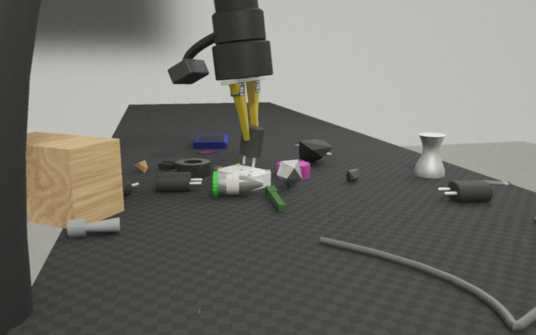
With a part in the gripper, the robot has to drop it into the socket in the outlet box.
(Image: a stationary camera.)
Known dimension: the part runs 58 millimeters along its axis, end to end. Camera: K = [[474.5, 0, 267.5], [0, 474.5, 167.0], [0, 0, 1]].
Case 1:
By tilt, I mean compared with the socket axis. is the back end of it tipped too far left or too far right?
right

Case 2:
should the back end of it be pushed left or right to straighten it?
left

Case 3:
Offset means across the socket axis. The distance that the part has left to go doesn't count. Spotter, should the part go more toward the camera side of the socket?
Yes

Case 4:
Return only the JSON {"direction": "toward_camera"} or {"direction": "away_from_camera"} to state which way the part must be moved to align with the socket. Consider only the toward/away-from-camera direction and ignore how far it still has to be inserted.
{"direction": "toward_camera"}

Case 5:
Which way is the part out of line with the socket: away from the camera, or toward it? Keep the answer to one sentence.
It is out of line away from the camera.

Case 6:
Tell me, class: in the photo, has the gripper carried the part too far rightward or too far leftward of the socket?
It has carried it too far rightward.

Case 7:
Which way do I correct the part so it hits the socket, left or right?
left
